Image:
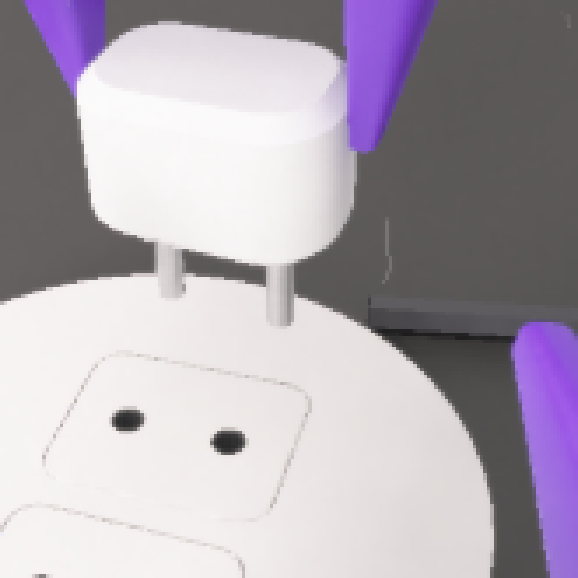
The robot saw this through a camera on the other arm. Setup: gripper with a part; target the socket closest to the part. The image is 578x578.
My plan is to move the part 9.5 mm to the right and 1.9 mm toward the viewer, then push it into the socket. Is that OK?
Not yet. That move goes the wrong way. Roll the part 6° anticlockwise, as seen from its tail end. Shift the part 9.5 mm to the left and 1.9 mm toward the viewer. Then push it straight in.
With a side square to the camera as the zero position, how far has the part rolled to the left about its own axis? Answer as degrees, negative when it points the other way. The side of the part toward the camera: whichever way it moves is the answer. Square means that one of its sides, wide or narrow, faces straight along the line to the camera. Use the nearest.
25
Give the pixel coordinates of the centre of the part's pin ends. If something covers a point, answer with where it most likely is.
(225, 307)
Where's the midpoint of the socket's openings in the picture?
(177, 430)
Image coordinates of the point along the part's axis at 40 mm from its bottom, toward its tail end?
(215, 84)
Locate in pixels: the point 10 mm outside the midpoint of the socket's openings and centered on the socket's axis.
(173, 390)
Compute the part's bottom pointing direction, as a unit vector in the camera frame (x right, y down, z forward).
[0.10, 0.70, 0.70]
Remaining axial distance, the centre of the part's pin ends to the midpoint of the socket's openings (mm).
26.3 mm
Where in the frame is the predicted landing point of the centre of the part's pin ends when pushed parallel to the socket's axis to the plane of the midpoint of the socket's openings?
(230, 419)
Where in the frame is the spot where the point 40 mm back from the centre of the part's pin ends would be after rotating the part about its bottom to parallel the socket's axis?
(215, 84)
